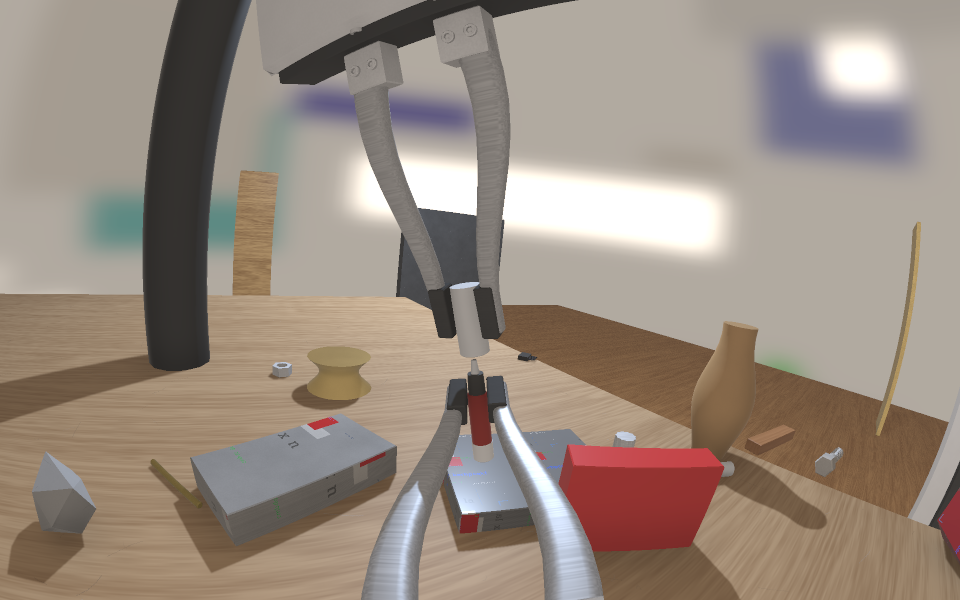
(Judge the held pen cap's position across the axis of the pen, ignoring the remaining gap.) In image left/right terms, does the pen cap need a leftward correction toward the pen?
Yes
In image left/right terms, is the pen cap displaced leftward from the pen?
No
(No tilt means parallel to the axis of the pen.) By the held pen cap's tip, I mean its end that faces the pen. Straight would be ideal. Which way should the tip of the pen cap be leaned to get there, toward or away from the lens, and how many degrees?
Toward the lens, 4°
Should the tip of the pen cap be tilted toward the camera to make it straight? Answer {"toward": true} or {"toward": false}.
{"toward": true}
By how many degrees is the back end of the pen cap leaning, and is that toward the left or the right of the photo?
3°, toward the left.
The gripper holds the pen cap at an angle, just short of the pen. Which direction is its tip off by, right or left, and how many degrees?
Right, 3 degrees
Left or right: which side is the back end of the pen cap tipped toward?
Left
